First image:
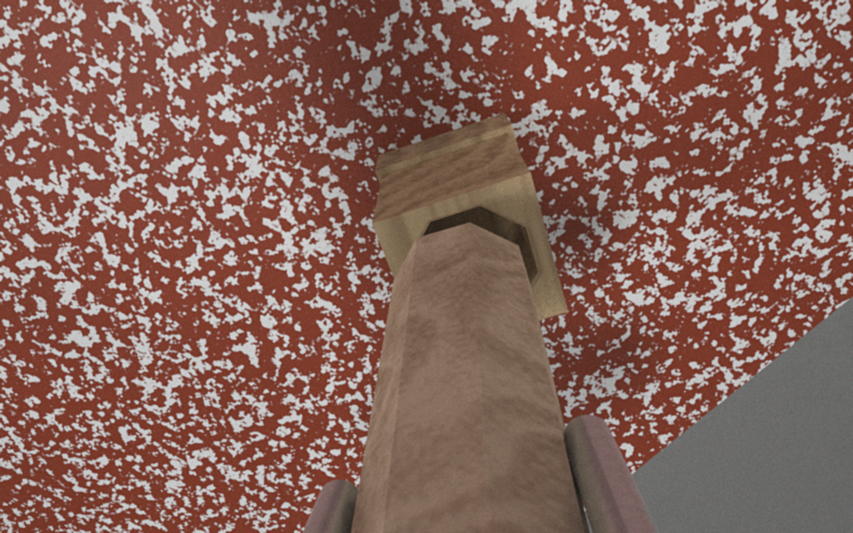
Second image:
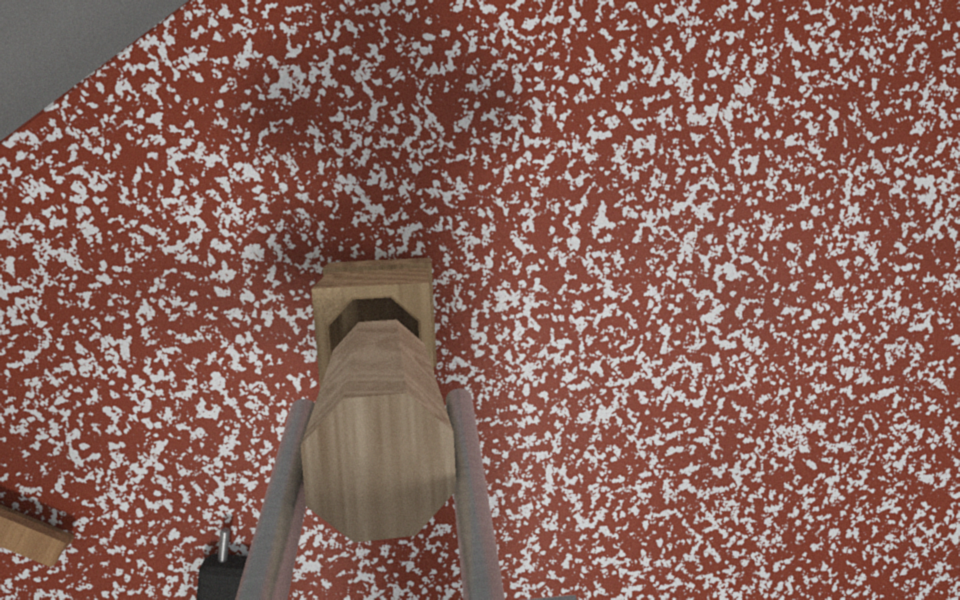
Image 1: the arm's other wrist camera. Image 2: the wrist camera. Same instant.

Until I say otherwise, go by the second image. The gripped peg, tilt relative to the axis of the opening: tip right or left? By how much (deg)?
left, 3°
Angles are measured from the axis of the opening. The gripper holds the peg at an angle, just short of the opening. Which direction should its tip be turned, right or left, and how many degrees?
Right, 3 degrees
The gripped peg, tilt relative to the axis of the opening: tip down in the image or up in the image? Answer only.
down
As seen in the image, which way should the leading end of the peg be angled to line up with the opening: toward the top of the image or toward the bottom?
top
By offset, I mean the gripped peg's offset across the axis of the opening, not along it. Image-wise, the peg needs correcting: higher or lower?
Higher
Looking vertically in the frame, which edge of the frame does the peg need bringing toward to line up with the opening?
The top edge
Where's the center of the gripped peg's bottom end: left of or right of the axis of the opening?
right
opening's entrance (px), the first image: [473, 269]
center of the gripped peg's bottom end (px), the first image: [462, 285]
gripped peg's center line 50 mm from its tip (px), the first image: [468, 437]
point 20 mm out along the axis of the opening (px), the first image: [480, 305]
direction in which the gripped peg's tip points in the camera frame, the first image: [0.04, -0.48, 0.88]
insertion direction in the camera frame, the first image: [0.00, -0.43, 0.90]
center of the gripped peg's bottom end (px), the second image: [380, 364]
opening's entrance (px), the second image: [374, 342]
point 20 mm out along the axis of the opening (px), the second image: [370, 356]
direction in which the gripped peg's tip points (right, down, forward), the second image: [-0.15, -0.13, 0.98]
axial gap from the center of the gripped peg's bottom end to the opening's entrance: 15.8 mm
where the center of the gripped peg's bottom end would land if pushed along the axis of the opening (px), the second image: [382, 353]
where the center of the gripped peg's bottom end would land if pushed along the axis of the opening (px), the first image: [459, 258]
